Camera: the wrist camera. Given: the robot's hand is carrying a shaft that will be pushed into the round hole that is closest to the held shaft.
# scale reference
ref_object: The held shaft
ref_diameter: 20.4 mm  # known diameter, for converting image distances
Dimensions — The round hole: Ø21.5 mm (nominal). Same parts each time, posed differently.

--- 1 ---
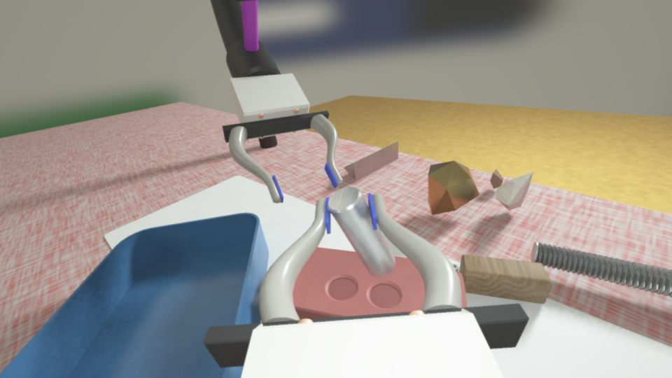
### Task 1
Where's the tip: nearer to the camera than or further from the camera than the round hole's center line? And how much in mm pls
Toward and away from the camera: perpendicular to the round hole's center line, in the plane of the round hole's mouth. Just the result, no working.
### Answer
further, 3.0 mm
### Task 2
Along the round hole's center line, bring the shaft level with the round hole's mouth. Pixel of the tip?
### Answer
(382, 290)
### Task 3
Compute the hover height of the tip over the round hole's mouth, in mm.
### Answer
25.4 mm

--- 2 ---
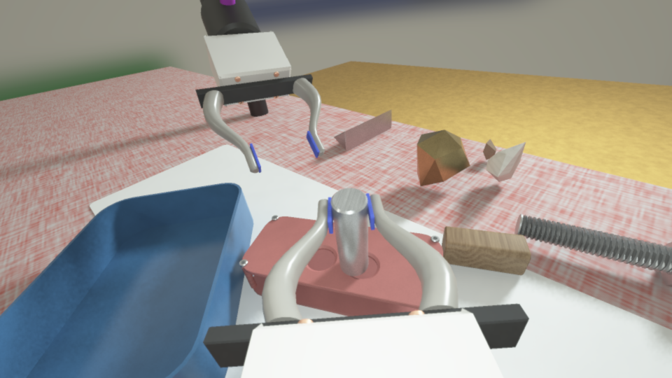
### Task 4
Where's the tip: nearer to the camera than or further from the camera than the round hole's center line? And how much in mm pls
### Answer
nearer, 0.3 mm
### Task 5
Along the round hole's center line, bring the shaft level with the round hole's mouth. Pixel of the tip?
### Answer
(354, 265)
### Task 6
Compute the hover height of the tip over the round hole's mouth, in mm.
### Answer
1.9 mm

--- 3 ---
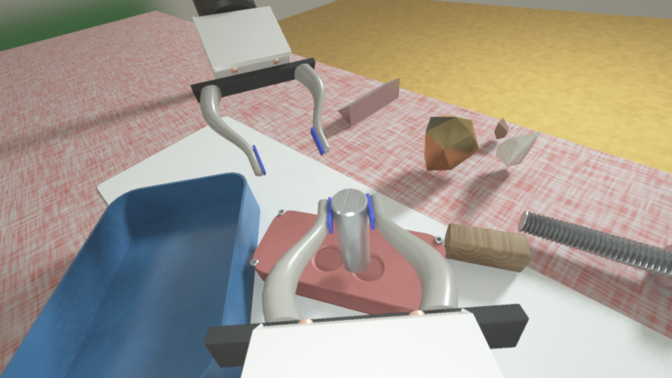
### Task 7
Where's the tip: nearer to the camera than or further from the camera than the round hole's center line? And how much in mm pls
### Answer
nearer, 0.8 mm
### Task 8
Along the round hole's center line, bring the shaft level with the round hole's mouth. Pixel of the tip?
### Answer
(356, 268)
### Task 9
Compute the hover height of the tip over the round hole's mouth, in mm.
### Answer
11.4 mm

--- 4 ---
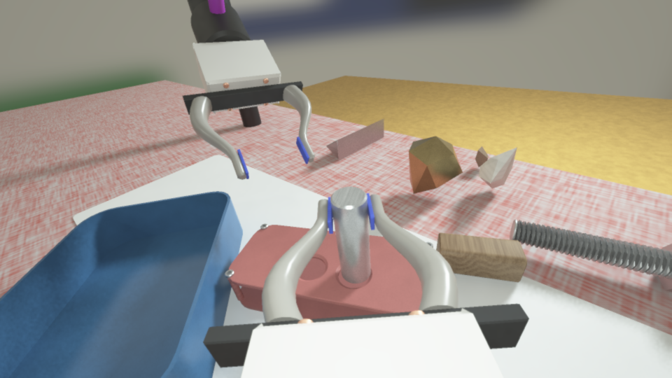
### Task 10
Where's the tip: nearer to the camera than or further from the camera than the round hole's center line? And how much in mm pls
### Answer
further, 0.7 mm
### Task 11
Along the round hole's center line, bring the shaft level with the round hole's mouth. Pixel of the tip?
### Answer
(356, 272)
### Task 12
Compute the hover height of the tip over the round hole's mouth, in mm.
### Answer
0.5 mm

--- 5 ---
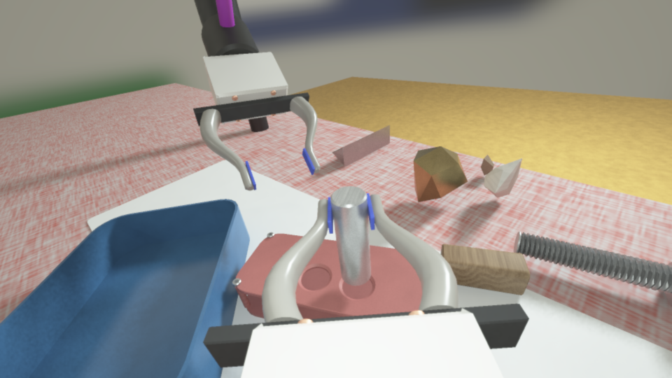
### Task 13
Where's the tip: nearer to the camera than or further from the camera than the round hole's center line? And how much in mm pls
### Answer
0.0 mm
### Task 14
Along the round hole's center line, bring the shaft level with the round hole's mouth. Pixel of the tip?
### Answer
(357, 284)
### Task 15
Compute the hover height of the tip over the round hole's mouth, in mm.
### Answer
10.7 mm

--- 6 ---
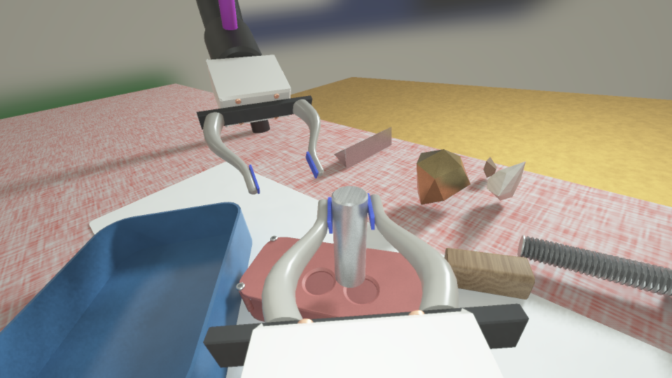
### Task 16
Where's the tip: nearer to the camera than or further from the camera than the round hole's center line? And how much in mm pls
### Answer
further, 0.2 mm
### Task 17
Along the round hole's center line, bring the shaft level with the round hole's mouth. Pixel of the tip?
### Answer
(351, 289)
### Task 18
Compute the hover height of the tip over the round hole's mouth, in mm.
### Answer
13.8 mm
